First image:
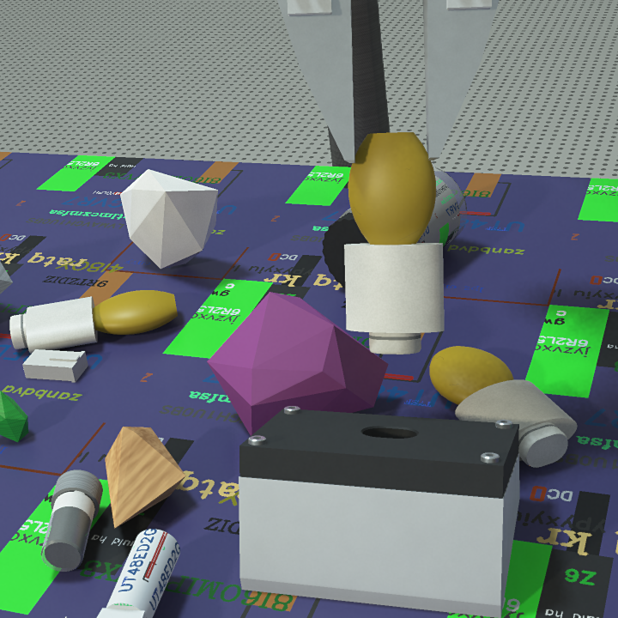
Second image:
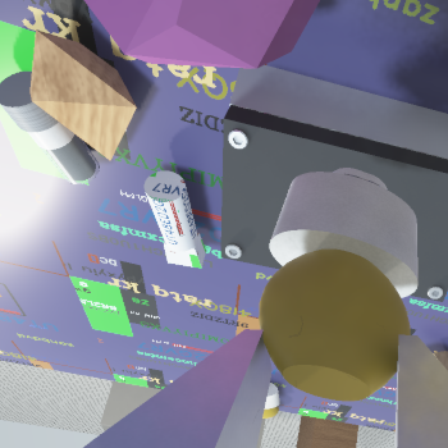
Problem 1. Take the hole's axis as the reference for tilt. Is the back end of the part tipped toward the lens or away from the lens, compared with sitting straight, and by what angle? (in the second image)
Toward the lens, 2.8°
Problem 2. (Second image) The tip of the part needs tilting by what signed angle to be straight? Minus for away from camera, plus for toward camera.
+2.8°
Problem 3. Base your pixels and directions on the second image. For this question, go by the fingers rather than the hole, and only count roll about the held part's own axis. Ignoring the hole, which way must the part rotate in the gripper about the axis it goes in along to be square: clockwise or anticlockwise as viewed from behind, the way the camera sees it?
anticlockwise
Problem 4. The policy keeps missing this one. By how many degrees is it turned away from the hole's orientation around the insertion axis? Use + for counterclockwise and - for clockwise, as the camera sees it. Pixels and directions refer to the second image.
-4.4°
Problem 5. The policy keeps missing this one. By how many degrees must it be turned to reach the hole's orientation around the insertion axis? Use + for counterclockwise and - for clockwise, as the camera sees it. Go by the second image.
4.4°
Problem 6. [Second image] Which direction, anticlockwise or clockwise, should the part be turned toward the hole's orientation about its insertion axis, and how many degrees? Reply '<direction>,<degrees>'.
anticlockwise,4.4
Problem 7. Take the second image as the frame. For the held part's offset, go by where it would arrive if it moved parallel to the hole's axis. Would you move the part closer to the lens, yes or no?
No
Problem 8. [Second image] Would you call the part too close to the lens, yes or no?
Yes
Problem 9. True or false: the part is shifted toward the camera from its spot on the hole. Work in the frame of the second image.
True
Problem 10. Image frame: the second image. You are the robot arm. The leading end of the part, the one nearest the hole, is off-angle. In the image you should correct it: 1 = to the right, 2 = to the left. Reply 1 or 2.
2
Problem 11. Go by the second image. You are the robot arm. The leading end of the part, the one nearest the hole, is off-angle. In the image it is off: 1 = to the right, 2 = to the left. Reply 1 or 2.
1
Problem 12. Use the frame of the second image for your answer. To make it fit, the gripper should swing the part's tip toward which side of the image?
Left
